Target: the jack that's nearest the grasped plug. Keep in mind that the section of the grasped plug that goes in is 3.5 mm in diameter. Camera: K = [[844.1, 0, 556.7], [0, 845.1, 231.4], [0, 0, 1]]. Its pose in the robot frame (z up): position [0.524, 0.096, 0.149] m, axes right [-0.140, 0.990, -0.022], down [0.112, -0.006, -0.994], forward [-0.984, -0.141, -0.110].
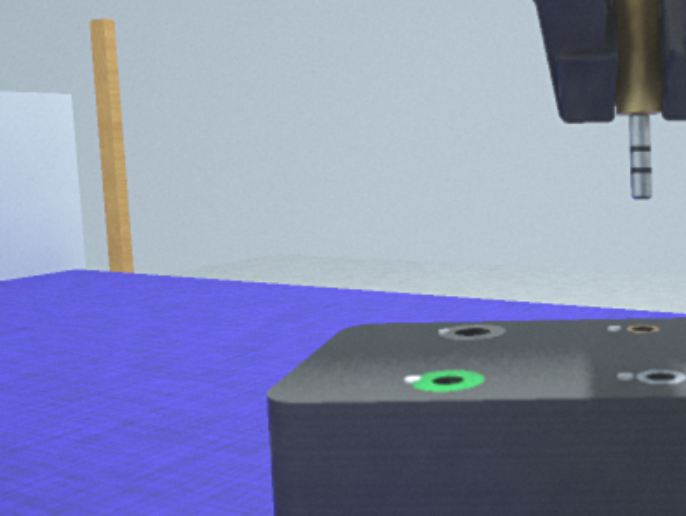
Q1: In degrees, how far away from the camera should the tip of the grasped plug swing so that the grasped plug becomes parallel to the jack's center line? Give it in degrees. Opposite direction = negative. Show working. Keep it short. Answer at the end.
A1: If it were straight, the grasped plug would be seen about 86° from end-on
It's seen about 90° from end-on
Its top leans 90 - 86 = 4° away from the camera, so its tip points towards the camera
Answer: 4

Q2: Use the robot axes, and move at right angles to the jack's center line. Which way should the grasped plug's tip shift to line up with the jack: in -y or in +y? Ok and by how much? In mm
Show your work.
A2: Move right ≈ 0.0 mm, along [-0.04, 1.00, 0.00]
Move away from the camera ≈ 0.0 mm, along [-1.00, -0.04, 0.00]
y: 0.0 × 1.0 + 0.0 × -0.04 = 0.0 mm
Answer: 0.0 mm

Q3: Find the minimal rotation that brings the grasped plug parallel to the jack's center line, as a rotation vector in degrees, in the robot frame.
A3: [-1, 5, 0]

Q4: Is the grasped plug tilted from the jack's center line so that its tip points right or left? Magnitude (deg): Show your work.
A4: Tip at (641, 199)
30 mm back along its center line: (636, 15)
If it were straight, that would be at (639, 12)
The difference has a component of 3.6 px left
At about 6.22 px/mm, that's 3.6 / 6.22 = 0.6 mm
Its top leans asin(0.6 / 30) = 1° that way, so its tip points right
Answer: Right, 1°

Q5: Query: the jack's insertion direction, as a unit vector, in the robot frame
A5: [0.00, 0.00, -1.00]
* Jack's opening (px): (642, 329)
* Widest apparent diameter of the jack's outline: 23 px
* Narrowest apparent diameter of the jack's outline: 5 px
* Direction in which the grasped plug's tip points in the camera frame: [0.03, 1.00, 0.03]
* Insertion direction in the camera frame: [0.02, 0.99, 0.11]
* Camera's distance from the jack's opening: 14.3 cm
